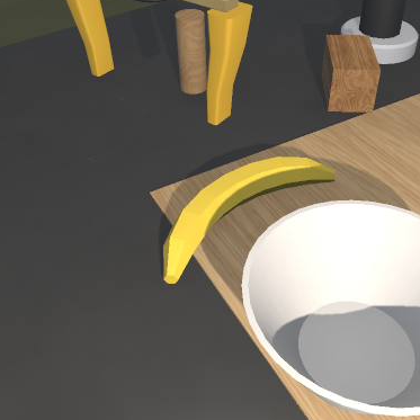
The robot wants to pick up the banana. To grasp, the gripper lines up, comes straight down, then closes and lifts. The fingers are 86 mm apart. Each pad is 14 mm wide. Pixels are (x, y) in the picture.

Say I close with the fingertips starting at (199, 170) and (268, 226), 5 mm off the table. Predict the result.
It's held firmly, and lifts cleanly.
